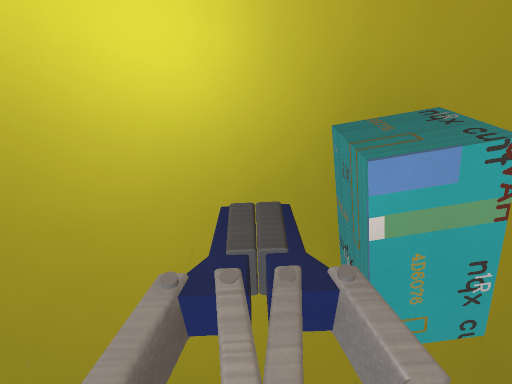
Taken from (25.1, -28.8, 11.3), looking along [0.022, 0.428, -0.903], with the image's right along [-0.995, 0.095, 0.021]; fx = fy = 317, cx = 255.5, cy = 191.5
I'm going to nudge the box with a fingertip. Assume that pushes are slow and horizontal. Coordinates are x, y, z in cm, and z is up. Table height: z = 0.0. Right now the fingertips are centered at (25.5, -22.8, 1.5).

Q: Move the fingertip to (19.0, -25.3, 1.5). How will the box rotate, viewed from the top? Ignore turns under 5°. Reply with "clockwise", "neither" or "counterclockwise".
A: clockwise

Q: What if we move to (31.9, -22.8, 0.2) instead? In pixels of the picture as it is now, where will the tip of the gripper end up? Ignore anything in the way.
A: (94, 223)
